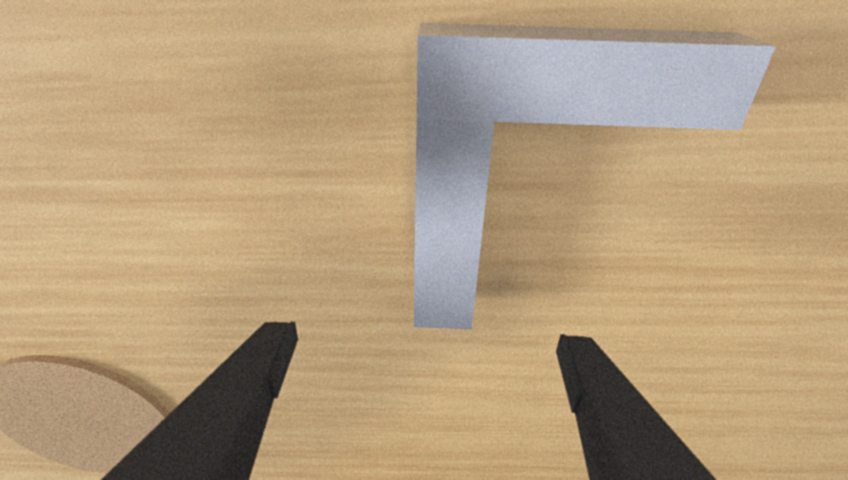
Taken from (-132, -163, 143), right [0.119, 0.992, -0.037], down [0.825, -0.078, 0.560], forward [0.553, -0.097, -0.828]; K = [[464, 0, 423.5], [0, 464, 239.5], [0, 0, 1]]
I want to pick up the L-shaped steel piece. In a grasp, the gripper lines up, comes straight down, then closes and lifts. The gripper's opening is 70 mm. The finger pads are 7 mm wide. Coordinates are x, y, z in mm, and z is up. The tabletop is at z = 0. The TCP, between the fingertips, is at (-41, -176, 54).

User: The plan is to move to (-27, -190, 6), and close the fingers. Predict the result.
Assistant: It swings in the fingers, since they grip too far from its center of mass.
